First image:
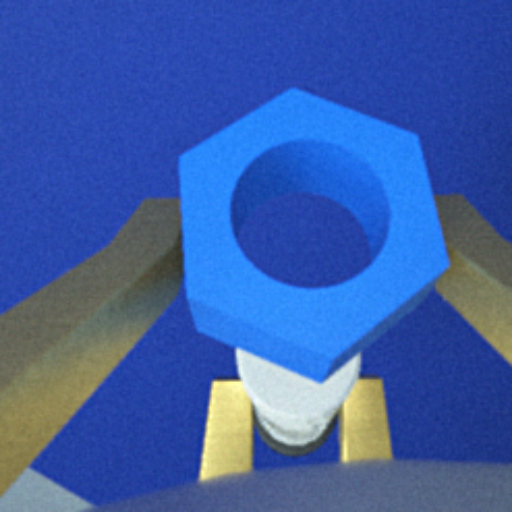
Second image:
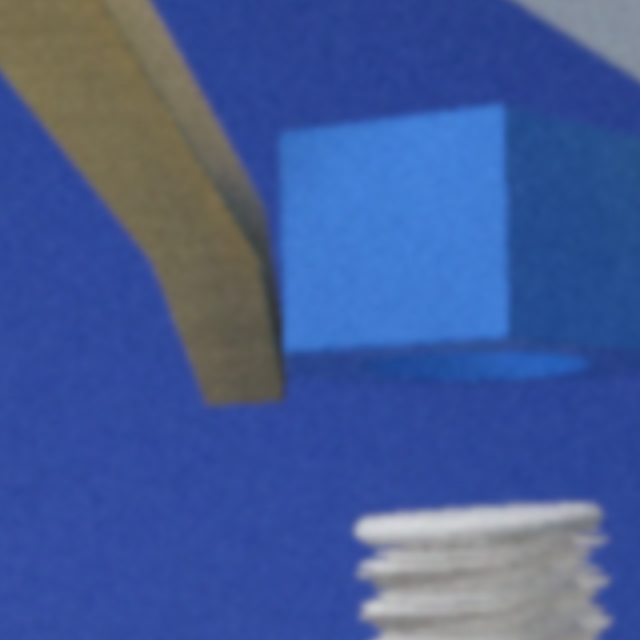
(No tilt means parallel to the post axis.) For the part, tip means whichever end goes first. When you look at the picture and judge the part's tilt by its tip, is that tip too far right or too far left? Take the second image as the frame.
The tip is too far left.
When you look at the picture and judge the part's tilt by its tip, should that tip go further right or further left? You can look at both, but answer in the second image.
The tip should go further right.
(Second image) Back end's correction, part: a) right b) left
b
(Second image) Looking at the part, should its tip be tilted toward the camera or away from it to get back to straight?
away
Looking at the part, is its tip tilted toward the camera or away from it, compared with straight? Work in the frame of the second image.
toward
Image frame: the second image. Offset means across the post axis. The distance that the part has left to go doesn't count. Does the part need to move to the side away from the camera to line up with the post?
No
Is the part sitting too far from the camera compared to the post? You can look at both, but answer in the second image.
Yes
